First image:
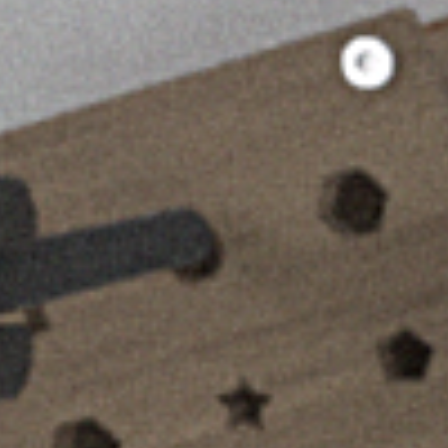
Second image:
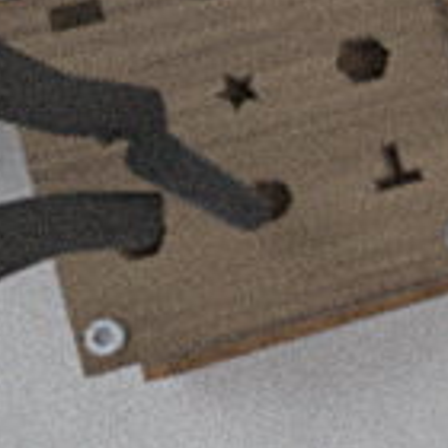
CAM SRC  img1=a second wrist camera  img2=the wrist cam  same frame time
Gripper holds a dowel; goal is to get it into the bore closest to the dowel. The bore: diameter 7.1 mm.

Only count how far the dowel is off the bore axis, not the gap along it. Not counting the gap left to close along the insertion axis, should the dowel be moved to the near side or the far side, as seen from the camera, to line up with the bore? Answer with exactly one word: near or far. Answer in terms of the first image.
far
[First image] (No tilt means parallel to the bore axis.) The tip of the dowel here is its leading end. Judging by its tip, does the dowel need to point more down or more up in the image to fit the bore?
down
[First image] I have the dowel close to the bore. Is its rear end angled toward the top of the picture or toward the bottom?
Bottom
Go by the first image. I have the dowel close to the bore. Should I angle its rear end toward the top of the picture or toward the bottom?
Top
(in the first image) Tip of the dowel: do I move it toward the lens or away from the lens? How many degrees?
Away from the lens, 7°
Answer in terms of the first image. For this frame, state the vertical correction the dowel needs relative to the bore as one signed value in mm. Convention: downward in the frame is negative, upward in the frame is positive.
-2.3 mm
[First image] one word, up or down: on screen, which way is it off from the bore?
up
